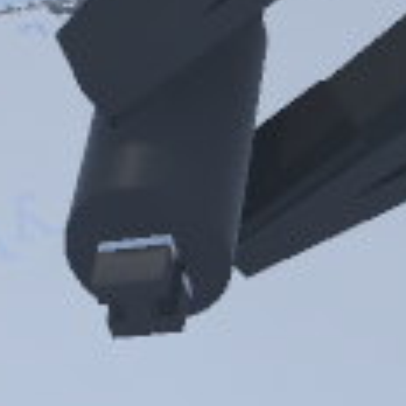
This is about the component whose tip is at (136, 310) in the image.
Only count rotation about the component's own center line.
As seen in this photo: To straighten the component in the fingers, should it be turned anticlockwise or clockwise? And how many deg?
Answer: Anticlockwise, 18°
